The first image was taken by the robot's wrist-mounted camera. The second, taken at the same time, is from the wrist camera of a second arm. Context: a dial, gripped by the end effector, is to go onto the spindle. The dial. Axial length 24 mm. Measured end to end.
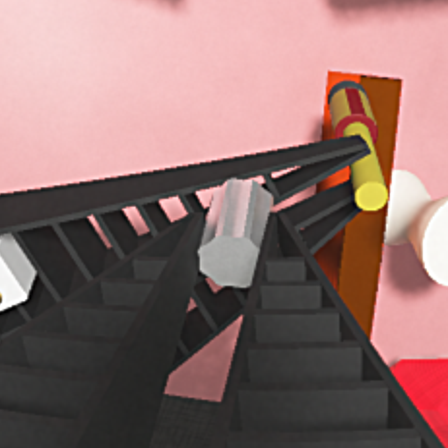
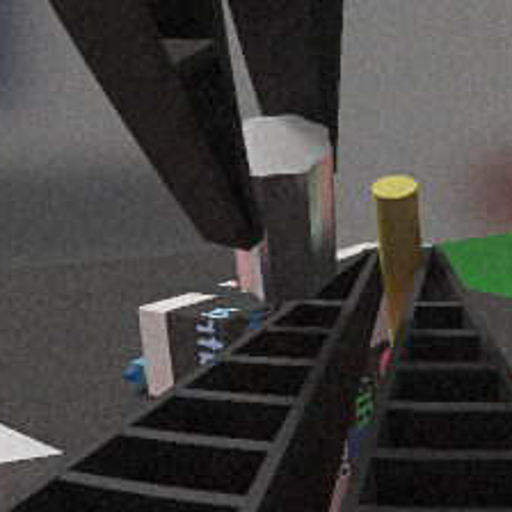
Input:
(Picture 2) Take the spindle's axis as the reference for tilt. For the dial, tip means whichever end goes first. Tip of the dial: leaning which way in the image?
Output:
Left
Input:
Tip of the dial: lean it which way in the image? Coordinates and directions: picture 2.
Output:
Right
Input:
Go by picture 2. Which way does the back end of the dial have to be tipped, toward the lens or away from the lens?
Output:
Away from the lens
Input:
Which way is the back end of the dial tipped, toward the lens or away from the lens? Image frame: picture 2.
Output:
Toward the lens
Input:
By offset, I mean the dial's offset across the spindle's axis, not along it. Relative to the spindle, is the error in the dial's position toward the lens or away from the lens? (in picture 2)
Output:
Toward the lens
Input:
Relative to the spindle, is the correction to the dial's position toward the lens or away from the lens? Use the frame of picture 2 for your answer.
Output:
Away from the lens
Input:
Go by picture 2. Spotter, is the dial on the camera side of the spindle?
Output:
Yes
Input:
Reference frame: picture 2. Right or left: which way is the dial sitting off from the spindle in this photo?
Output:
left
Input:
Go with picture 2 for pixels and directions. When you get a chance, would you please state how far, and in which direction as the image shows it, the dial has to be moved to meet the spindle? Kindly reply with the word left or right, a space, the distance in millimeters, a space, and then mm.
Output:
right 20 mm
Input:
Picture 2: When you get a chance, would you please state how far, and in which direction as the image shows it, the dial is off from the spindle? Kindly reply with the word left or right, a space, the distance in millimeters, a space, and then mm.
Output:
left 20 mm
